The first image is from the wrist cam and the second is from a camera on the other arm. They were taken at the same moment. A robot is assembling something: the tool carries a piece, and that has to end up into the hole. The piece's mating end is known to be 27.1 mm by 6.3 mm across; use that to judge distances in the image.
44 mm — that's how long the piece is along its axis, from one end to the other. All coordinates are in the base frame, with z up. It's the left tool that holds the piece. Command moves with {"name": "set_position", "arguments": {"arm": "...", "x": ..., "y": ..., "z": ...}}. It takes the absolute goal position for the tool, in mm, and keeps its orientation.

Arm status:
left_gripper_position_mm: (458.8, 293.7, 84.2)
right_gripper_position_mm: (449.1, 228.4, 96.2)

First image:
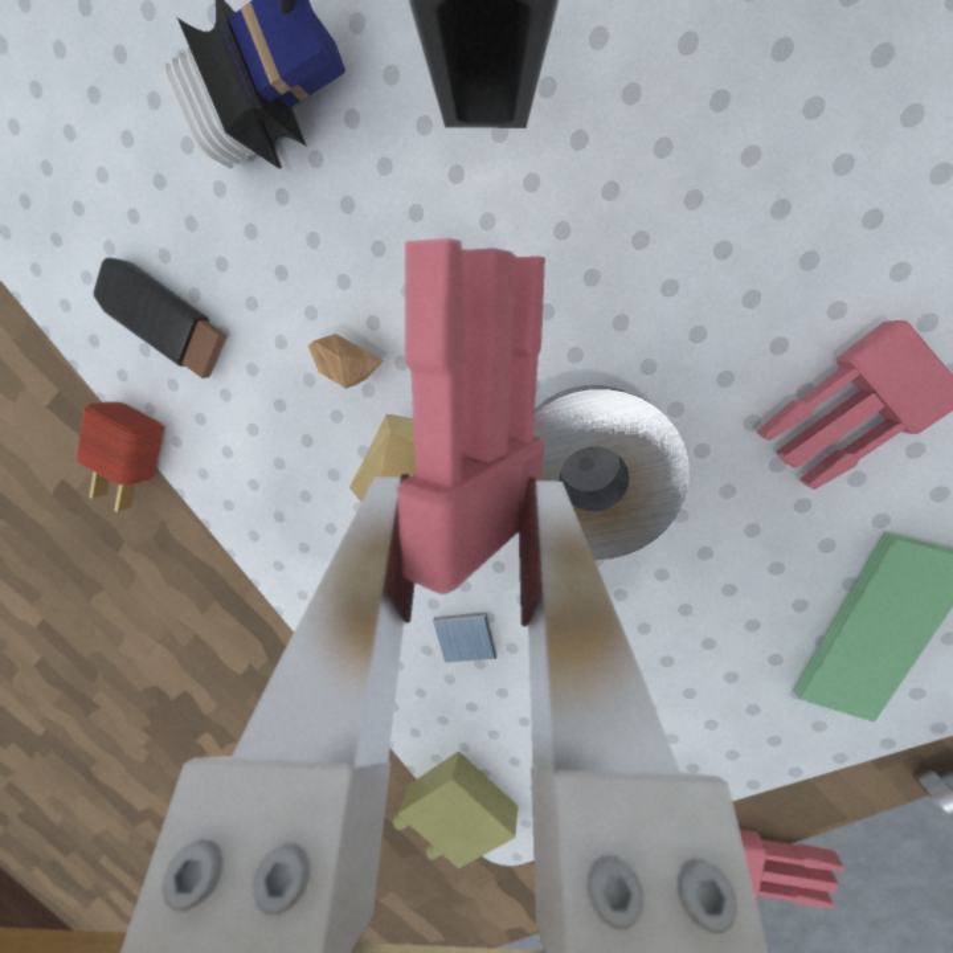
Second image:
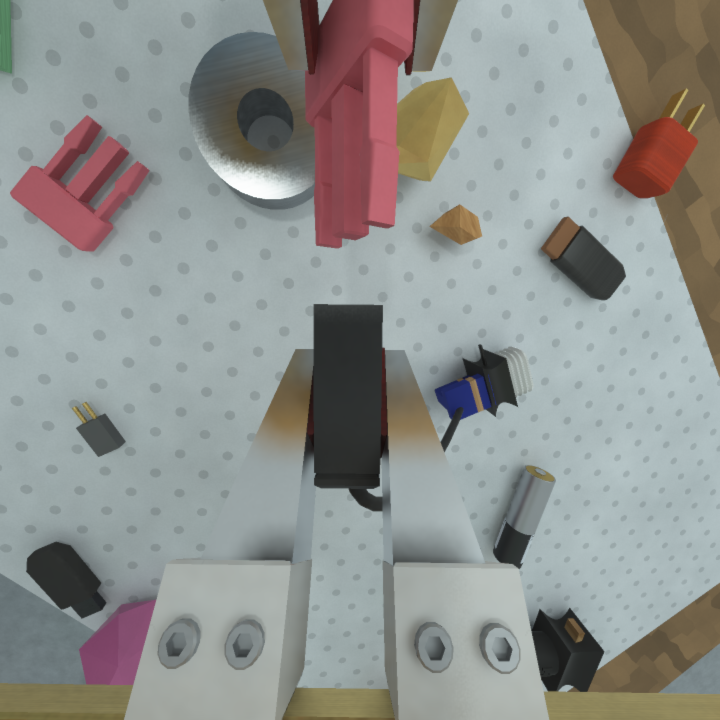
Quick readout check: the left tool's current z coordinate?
84.2 mm
